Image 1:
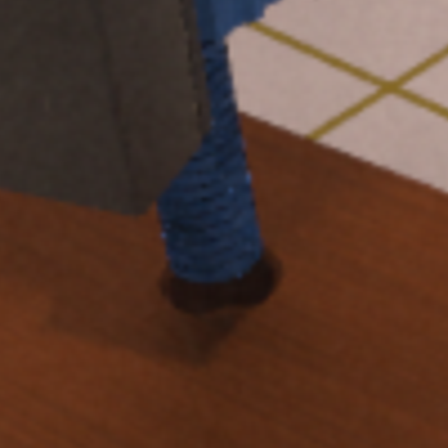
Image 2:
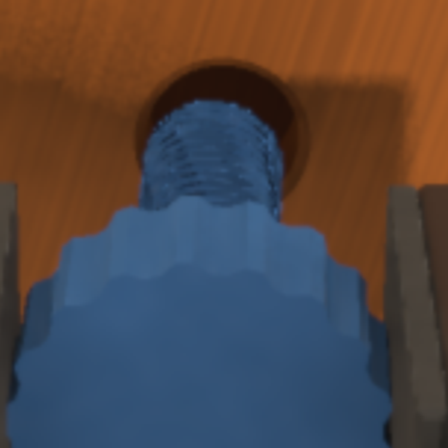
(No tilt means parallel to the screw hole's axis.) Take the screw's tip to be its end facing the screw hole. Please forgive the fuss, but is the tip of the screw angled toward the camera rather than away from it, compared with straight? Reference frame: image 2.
Yes
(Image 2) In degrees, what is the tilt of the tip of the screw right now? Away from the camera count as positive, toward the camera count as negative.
-2.7°
